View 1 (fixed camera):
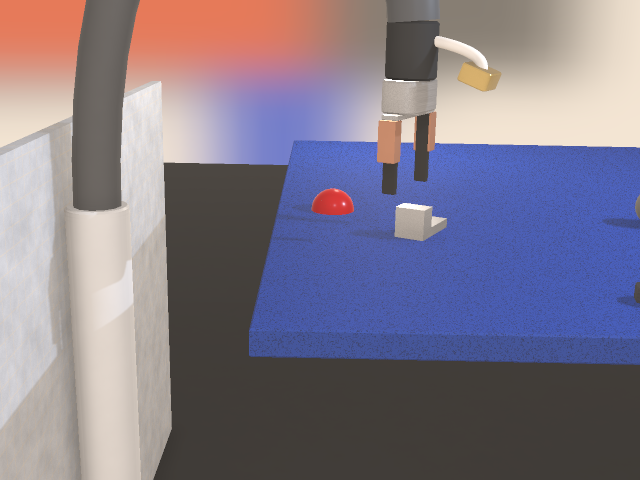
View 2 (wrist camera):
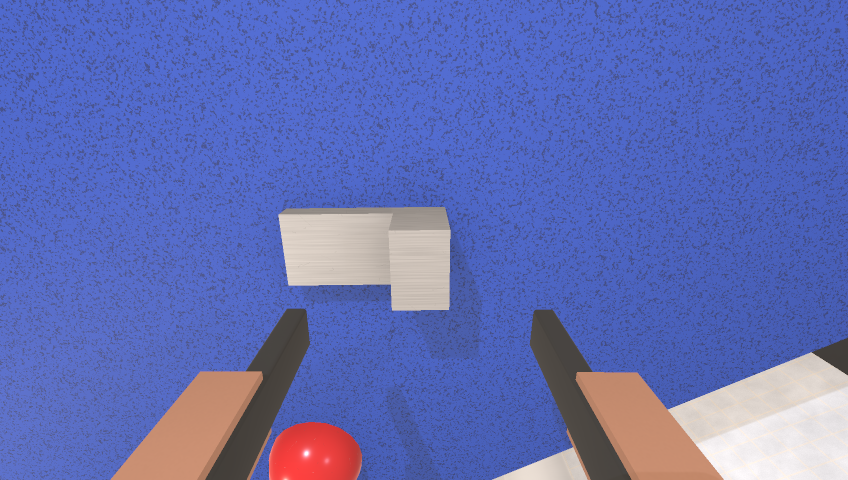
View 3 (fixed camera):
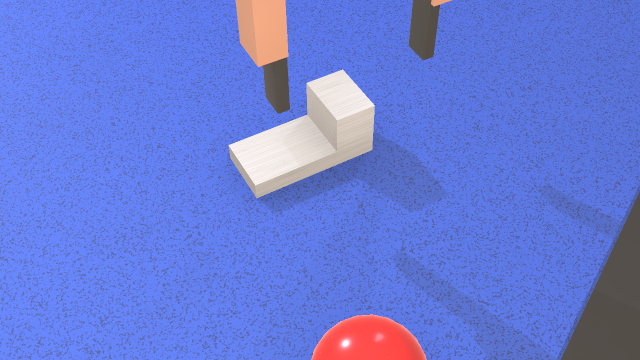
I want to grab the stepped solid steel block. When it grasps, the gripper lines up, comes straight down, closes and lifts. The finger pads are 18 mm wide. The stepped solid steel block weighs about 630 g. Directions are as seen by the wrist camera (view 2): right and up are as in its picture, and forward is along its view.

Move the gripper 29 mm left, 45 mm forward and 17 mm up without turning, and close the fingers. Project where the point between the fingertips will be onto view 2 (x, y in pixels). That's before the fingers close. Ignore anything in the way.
[367, 276]

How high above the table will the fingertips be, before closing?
19 mm

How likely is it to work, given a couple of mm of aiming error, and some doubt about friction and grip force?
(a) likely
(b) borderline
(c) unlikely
a
